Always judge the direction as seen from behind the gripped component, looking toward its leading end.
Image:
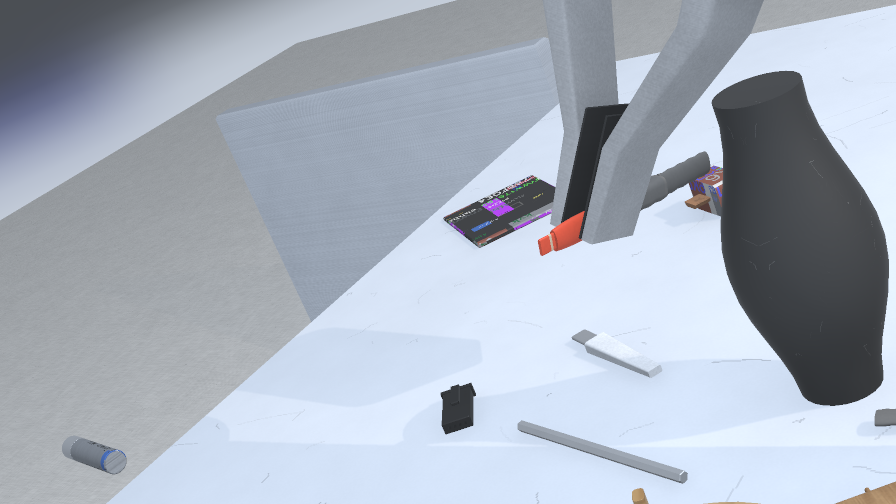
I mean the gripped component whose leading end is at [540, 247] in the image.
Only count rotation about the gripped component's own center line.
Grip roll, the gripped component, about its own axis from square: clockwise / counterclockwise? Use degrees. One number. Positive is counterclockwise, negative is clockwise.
-15
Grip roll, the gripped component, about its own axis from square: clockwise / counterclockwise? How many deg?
Clockwise, 15°
